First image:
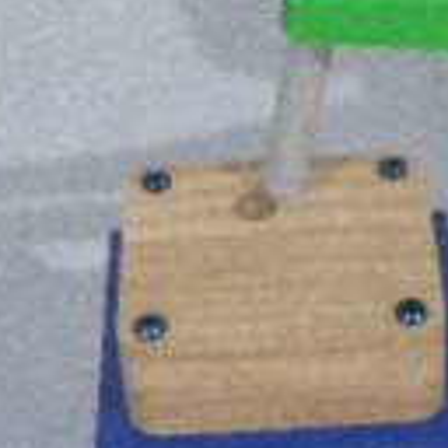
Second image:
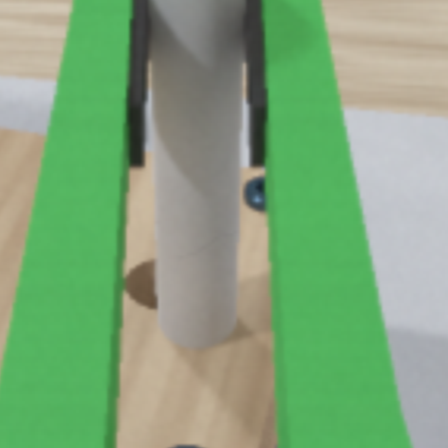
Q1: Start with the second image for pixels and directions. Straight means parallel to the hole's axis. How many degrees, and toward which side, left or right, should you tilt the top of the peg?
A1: 2 degrees, right
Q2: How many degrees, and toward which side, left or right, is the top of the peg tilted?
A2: 2 degrees, left
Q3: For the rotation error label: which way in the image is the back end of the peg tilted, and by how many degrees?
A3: Left, 2°
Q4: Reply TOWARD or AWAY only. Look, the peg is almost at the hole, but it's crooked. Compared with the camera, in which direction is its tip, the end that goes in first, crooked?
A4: AWAY
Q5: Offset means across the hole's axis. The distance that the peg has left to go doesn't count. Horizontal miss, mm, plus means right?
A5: 3.6 mm
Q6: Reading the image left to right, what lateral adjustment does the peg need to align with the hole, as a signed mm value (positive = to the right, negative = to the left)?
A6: -3.6 mm
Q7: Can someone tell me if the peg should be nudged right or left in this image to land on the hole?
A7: It should be nudged left.
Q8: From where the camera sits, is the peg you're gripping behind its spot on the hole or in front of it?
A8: In front
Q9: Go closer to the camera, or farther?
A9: Farther.
